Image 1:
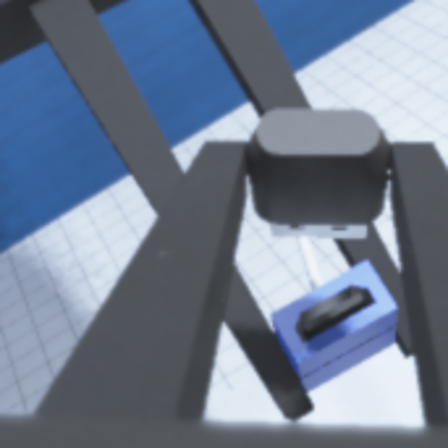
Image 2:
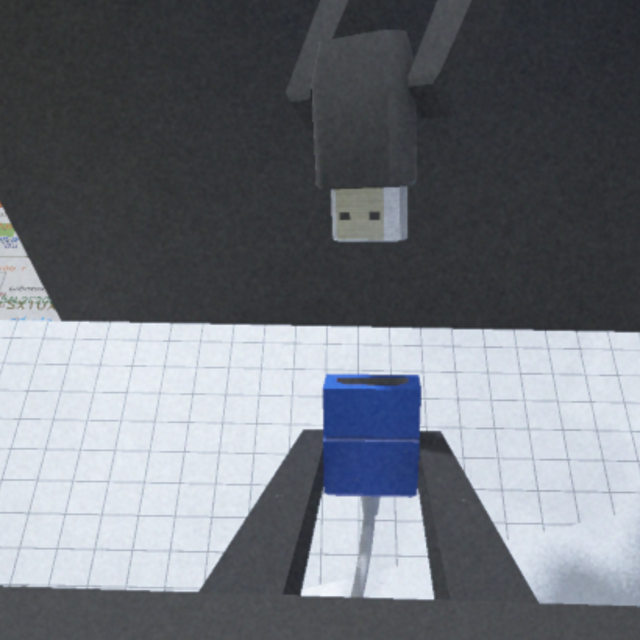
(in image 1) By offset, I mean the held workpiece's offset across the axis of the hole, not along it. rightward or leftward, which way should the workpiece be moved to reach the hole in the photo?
rightward

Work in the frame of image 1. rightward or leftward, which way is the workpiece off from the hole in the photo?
leftward

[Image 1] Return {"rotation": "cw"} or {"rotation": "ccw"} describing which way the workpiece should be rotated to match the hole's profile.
{"rotation": "ccw"}

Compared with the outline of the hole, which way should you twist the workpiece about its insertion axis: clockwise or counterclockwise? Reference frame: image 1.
Twist it counterclockwise.

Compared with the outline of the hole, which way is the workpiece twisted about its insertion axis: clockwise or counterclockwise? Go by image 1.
It's twisted clockwise.

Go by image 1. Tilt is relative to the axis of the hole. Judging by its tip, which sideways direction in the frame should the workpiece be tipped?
Right

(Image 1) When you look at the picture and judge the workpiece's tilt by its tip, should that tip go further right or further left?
The tip should go further right.

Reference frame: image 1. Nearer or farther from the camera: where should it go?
nearer

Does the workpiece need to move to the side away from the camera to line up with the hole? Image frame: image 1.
No
